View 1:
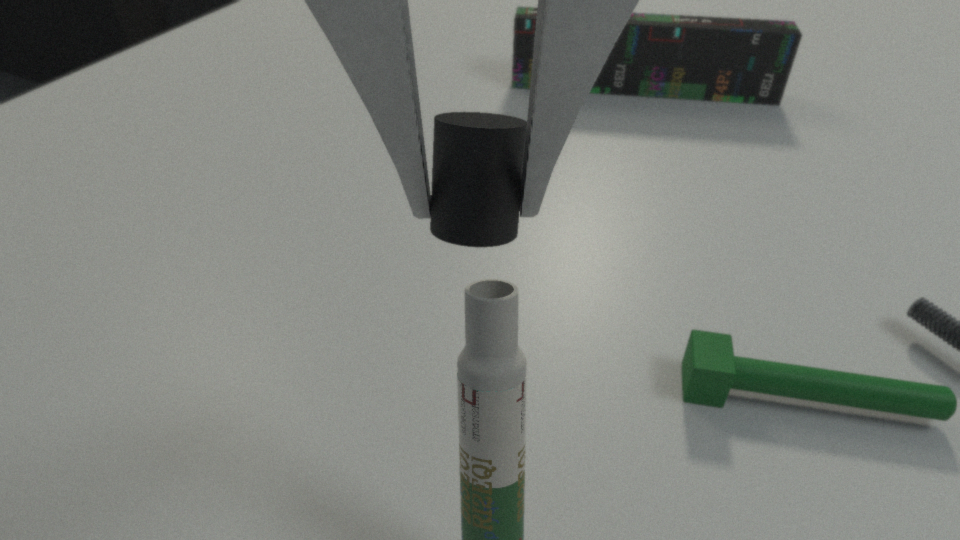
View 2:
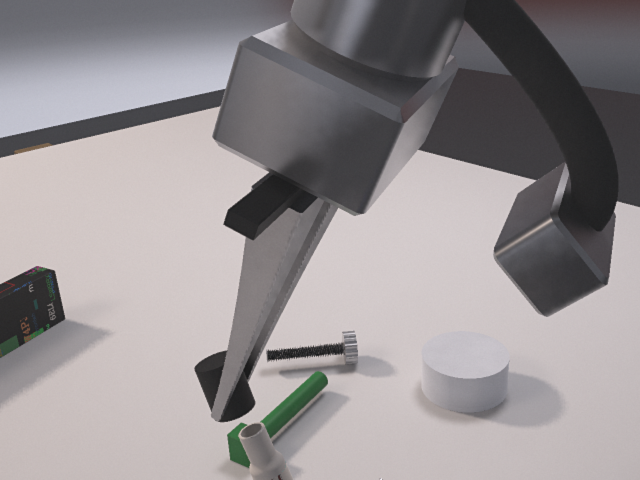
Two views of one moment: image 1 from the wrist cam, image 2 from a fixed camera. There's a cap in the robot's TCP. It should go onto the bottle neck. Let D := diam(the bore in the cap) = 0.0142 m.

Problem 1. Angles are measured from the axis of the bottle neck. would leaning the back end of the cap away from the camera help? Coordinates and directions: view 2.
no

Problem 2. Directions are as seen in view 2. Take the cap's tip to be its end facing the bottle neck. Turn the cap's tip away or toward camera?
away

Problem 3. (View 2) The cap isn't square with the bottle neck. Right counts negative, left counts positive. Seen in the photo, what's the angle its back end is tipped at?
-3°

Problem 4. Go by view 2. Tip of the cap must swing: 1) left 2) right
2

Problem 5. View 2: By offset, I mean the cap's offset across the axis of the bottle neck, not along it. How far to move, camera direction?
2.5 mm away from the camera.

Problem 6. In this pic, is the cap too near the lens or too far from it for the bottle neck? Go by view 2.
Too near

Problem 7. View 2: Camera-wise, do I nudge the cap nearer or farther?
farther

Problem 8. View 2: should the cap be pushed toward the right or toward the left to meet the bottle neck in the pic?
toward the right

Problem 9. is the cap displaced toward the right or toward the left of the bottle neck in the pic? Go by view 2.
toward the left

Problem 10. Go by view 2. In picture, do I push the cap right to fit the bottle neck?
Yes
